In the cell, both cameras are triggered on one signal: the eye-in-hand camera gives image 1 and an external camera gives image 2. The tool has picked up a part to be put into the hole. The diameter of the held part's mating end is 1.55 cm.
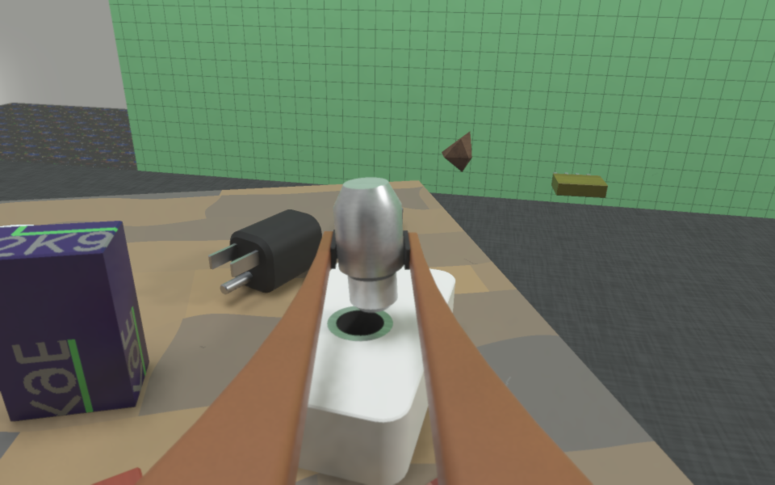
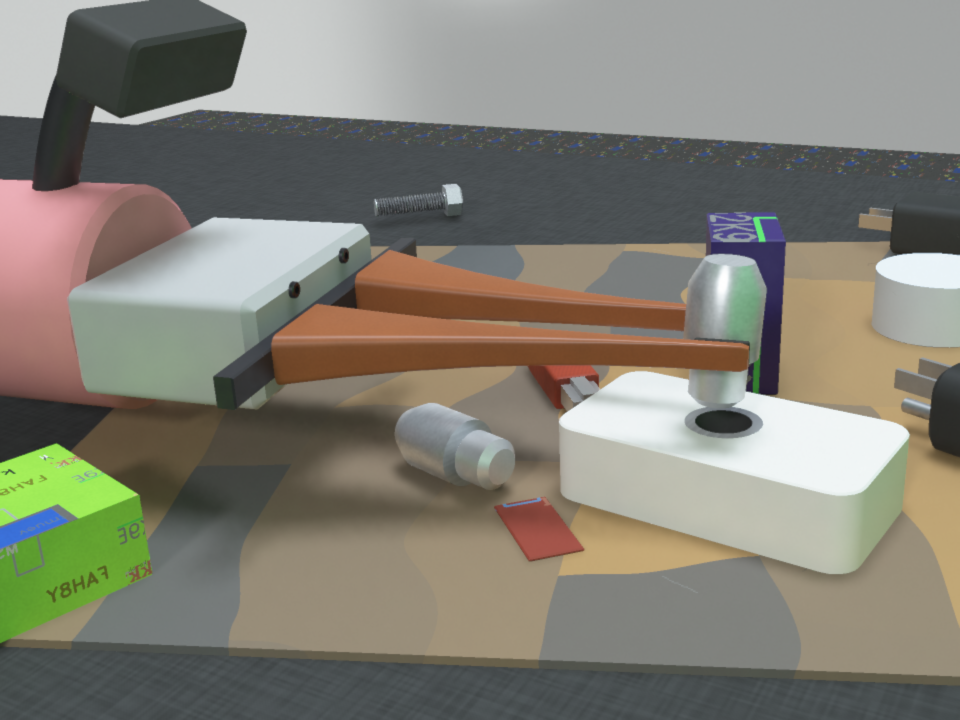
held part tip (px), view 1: (374, 304)
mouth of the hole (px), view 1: (360, 322)
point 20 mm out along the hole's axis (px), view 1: (360, 268)
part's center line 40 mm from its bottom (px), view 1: (365, 183)
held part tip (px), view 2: (715, 401)
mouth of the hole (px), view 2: (723, 421)
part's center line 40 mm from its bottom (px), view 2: (729, 260)
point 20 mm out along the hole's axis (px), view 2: (725, 355)
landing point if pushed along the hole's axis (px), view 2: (714, 427)
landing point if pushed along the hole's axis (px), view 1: (374, 325)
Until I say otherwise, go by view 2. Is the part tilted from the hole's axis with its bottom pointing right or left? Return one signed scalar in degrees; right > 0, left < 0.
-4
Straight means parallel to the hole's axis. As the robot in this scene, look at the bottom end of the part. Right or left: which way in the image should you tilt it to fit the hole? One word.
right
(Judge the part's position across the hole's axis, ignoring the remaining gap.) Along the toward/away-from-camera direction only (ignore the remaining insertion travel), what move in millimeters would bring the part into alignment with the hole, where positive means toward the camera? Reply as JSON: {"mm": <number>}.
{"mm": -4}
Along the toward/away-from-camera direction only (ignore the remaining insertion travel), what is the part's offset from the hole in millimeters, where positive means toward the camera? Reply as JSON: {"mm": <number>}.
{"mm": 4}
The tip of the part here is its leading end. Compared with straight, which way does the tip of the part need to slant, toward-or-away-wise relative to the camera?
Away from the camera
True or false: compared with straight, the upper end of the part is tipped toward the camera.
False
